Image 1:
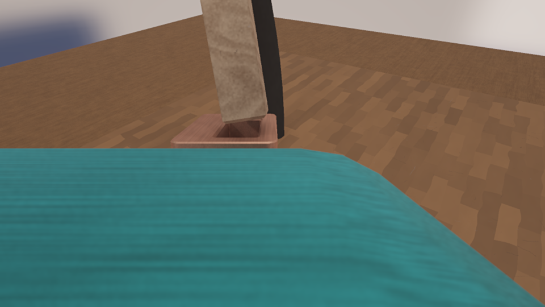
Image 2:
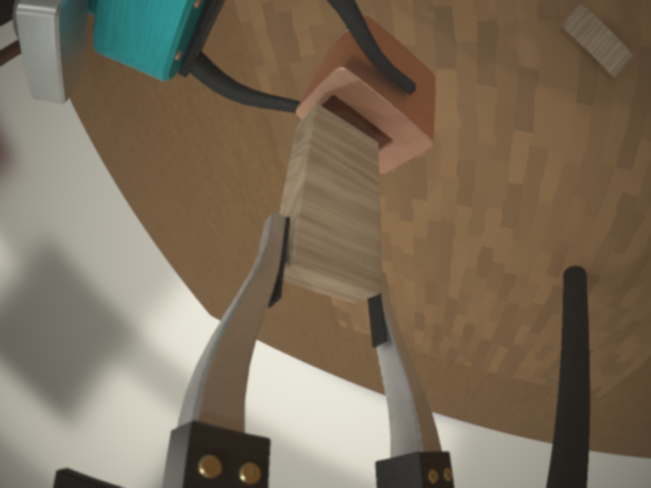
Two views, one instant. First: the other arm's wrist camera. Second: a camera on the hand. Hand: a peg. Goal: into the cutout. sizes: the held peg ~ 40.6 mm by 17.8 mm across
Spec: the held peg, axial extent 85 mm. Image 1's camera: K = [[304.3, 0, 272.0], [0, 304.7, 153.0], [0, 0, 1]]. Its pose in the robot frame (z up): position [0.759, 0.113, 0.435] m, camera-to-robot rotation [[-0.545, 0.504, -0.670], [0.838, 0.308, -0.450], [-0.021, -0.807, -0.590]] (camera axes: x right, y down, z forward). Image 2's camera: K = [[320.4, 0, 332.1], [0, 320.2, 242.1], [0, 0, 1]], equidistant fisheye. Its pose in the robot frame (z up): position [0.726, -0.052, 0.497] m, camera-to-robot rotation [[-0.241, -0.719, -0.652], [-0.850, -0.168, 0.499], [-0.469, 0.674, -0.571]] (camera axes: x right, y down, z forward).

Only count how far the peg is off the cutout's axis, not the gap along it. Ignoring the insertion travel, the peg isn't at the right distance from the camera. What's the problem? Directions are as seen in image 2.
It's too far from the camera.
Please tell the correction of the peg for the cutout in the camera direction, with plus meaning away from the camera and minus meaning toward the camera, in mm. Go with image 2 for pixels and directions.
-1.9 mm
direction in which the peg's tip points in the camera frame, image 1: [0.15, 0.97, 0.19]
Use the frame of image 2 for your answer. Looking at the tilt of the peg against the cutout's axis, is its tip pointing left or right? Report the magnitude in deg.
9 degrees left
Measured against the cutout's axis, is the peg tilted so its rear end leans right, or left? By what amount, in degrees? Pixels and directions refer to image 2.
9 degrees right
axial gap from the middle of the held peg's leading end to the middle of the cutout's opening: 5.4 mm
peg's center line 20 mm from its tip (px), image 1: (241, 73)
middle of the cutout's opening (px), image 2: (353, 127)
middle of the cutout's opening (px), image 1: (240, 126)
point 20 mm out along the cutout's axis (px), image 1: (239, 84)
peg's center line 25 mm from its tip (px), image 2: (336, 166)
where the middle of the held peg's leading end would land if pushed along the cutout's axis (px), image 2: (340, 125)
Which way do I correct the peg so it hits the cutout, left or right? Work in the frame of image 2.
right
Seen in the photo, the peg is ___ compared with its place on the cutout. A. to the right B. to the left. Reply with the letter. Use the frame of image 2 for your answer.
B
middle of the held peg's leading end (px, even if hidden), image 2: (338, 132)
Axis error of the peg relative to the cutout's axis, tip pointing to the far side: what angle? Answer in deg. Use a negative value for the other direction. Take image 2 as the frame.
5
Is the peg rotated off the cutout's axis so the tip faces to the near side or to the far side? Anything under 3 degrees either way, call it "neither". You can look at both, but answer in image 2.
far side
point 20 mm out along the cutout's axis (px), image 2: (345, 153)
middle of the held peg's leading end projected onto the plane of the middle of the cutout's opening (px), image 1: (249, 128)
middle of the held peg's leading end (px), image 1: (248, 117)
